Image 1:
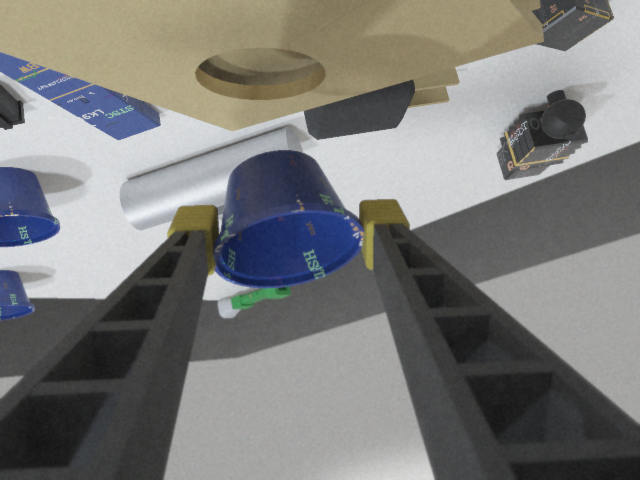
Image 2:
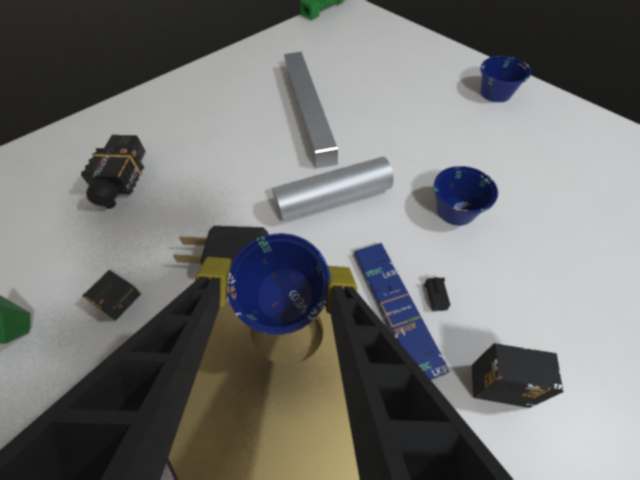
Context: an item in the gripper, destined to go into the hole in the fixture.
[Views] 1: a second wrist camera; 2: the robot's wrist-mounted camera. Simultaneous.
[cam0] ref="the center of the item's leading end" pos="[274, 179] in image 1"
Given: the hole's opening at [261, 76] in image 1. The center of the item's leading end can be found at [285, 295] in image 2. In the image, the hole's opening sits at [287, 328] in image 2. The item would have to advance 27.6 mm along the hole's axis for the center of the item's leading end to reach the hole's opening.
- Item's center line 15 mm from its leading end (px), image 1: [284, 229]
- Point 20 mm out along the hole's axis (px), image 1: [263, 150]
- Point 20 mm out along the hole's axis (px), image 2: [290, 306]
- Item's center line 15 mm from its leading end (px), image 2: [280, 285]
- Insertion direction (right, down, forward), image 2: [-0.12, 0.66, 0.74]
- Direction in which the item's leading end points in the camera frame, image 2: [0.04, 0.36, 0.93]
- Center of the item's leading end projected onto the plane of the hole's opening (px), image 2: [281, 328]
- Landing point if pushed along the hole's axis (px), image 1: [271, 76]

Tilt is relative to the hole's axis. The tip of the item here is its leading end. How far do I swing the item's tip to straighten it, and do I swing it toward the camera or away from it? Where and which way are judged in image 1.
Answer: 21°, toward the camera

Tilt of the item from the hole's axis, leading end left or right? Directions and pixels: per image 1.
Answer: Left

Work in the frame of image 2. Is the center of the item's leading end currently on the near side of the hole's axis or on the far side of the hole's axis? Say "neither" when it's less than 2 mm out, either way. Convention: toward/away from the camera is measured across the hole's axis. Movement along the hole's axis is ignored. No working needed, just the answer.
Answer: neither
